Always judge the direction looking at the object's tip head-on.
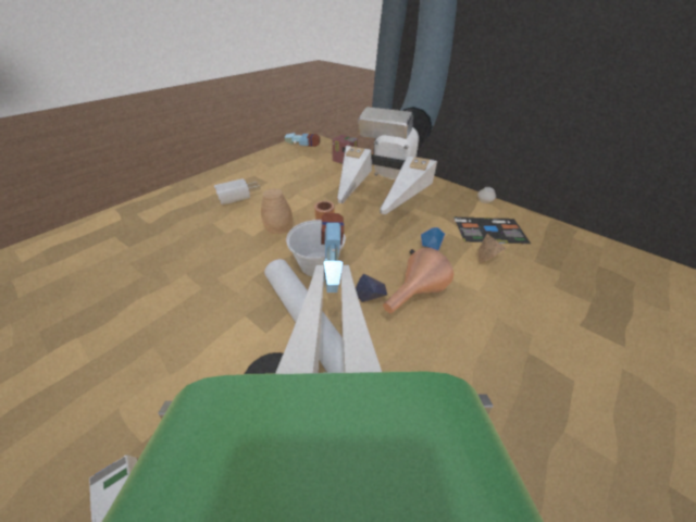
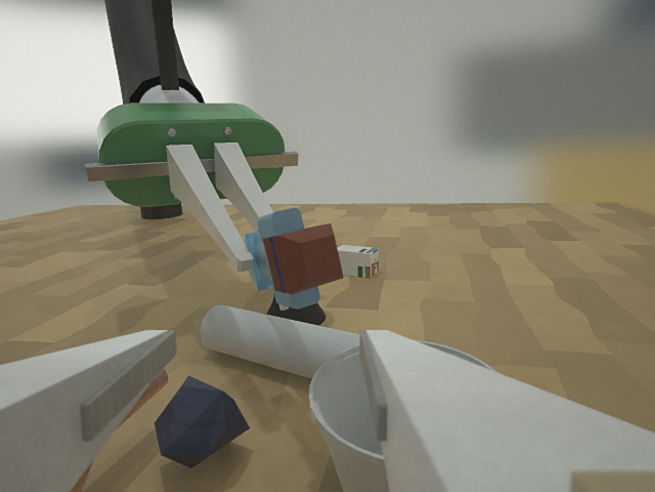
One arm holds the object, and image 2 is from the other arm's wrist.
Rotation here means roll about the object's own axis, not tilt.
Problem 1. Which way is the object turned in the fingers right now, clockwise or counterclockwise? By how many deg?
4° counterclockwise
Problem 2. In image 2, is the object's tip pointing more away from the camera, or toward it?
toward
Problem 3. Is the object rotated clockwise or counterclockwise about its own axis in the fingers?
counterclockwise
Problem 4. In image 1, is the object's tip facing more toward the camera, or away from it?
away
